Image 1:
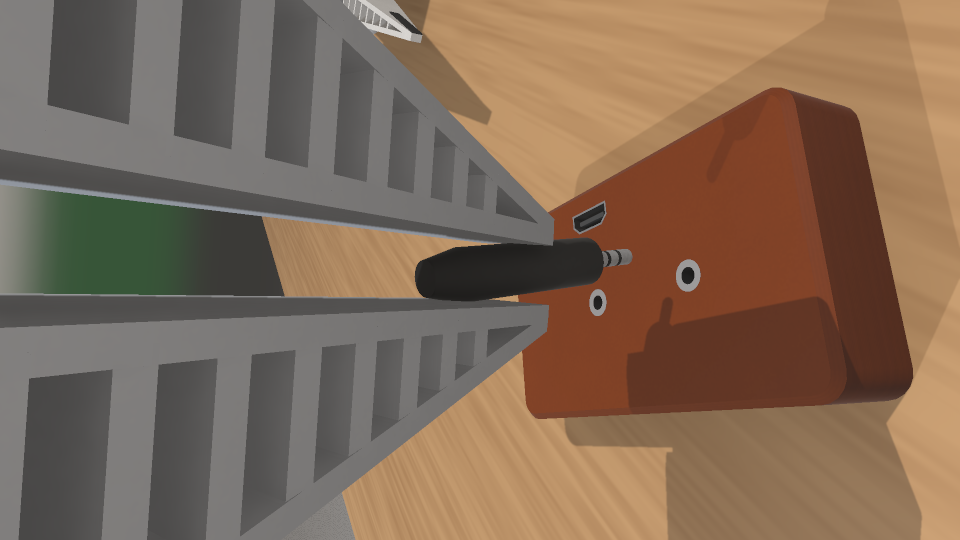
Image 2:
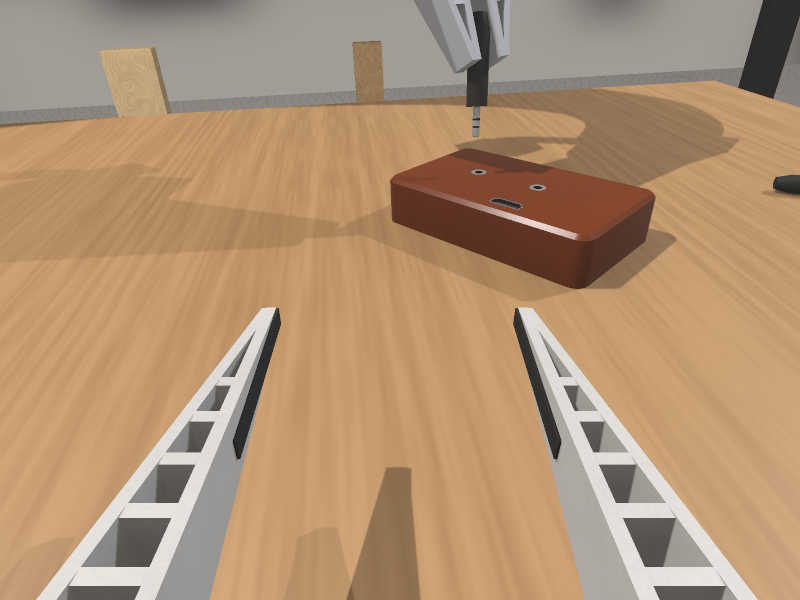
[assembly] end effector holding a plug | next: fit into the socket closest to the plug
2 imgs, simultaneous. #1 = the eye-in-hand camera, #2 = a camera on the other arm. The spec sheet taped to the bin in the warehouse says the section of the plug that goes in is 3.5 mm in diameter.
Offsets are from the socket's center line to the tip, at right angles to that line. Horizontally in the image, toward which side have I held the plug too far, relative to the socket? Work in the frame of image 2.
The left.
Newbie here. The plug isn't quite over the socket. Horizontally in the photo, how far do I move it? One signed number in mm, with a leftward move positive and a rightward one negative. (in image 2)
-2.4 mm
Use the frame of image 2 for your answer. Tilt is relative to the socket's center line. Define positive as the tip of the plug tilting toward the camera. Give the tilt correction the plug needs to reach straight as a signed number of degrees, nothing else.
-13
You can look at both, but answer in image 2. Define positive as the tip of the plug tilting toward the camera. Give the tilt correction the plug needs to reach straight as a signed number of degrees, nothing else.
-13
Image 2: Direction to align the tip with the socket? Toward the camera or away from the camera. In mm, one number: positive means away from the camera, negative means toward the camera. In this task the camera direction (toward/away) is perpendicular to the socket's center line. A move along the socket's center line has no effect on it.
2.3
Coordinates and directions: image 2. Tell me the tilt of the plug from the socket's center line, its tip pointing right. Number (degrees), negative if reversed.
1
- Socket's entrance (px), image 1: (687, 275)
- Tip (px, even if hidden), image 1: (627, 256)
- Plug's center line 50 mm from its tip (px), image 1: (446, 276)
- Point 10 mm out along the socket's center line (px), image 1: (656, 273)
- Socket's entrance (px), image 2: (478, 172)
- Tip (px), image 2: (475, 136)
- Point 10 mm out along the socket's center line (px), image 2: (479, 152)
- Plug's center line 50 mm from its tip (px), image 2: (479, 23)
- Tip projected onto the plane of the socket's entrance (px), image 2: (474, 173)
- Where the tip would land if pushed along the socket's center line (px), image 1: (687, 261)
